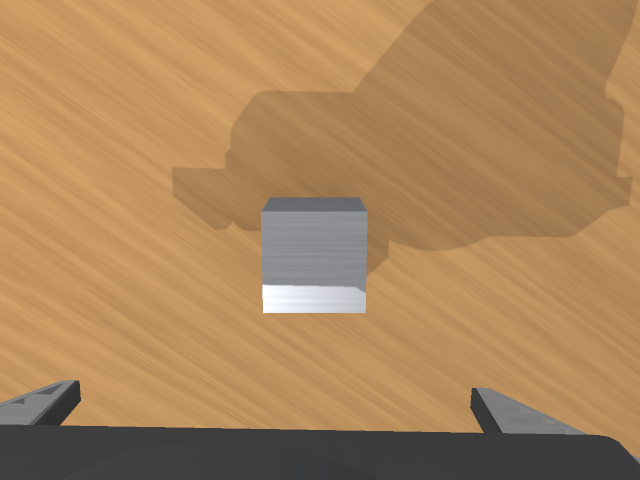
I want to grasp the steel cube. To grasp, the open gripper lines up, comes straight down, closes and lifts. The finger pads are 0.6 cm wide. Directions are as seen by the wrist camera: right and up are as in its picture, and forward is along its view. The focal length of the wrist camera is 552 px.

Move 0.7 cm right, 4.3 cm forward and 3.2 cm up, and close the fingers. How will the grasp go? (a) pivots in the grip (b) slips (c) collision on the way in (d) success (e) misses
e

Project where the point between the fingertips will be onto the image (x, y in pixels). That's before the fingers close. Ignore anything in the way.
[306, 270]

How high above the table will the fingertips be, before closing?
4.4 cm
